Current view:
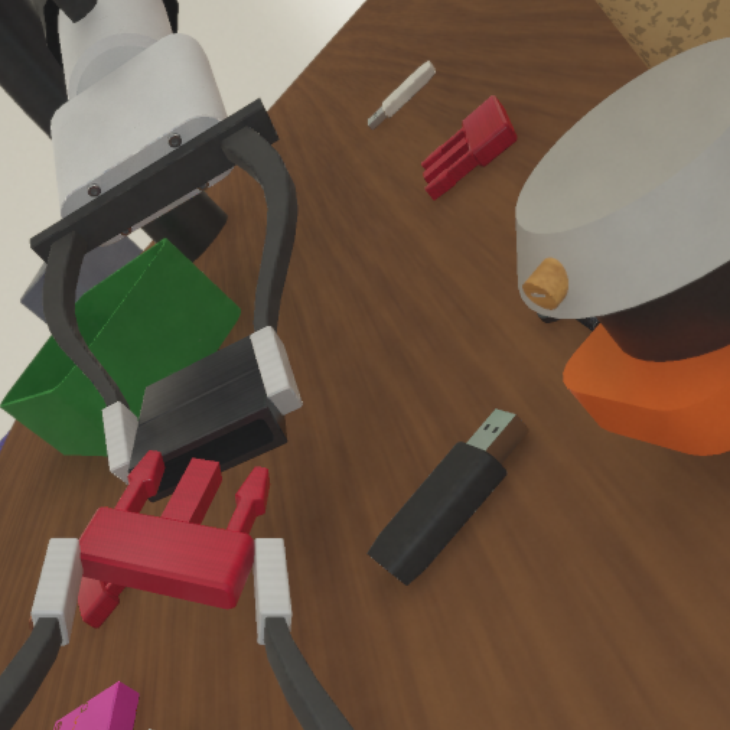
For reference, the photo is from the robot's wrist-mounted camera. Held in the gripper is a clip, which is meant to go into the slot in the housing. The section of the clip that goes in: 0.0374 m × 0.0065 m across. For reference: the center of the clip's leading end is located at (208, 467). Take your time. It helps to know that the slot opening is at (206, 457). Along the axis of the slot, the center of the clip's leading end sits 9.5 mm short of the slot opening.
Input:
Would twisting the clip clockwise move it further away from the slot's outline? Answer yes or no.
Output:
Yes
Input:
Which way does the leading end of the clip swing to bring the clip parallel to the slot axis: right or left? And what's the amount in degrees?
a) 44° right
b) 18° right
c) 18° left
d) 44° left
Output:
c
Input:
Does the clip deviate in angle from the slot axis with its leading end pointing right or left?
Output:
Right
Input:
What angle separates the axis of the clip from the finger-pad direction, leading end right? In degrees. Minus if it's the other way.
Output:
20
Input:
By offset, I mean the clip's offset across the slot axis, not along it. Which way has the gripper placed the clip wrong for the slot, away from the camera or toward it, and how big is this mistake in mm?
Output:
Toward the camera, 3.1 mm.
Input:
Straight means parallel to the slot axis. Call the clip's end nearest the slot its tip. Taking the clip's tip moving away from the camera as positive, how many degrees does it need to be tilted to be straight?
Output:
14°
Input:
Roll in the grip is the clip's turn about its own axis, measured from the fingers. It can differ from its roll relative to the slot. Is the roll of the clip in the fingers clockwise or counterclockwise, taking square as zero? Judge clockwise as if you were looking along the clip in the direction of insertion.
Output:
Counterclockwise
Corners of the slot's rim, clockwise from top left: (138, 474), (262, 416), (276, 439), (154, 495)
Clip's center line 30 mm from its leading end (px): (163, 554)
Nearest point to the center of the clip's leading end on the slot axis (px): (205, 477)
